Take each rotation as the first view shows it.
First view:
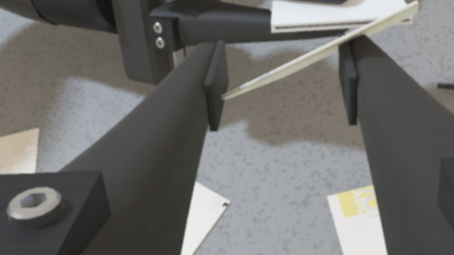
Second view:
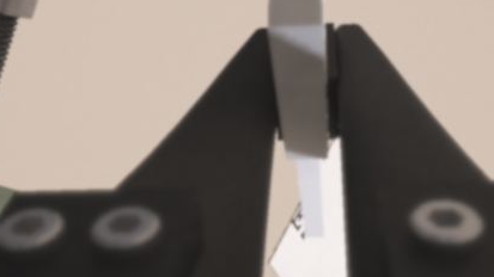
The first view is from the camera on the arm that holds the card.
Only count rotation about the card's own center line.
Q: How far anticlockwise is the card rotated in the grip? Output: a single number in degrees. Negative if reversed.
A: 23

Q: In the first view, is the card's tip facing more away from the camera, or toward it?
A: Away
